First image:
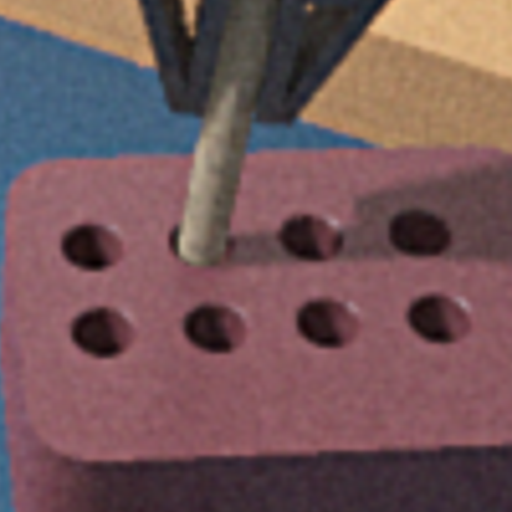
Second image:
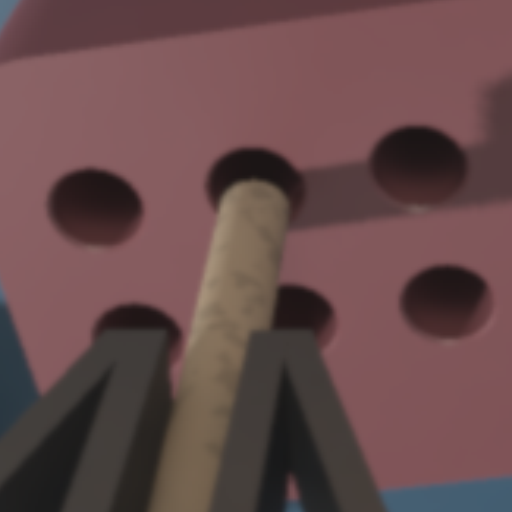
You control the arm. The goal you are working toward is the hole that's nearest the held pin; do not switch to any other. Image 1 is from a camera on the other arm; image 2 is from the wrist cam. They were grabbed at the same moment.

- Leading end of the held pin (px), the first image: (201, 249)
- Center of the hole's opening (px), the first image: (202, 241)
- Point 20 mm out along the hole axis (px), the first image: (221, 108)
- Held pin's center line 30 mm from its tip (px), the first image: (243, 45)
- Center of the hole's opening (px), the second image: (255, 189)
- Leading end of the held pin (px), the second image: (255, 208)
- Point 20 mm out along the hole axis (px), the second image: (206, 366)
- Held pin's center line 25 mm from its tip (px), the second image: (207, 443)
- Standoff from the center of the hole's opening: 0.2 mm
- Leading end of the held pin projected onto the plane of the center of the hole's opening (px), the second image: (256, 206)
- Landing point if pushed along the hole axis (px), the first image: (200, 251)
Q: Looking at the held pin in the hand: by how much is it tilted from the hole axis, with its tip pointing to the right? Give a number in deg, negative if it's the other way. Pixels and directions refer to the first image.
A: -2
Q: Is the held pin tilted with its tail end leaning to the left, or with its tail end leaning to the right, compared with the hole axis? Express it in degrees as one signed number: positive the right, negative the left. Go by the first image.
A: +2
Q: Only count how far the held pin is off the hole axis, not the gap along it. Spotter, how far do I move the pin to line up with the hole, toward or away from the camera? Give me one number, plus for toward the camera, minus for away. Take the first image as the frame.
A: -1.4 mm
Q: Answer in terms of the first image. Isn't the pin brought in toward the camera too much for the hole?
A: Yes
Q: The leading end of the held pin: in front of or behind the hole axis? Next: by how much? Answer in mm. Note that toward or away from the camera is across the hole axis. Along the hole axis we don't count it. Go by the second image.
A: Behind, 1.4 mm
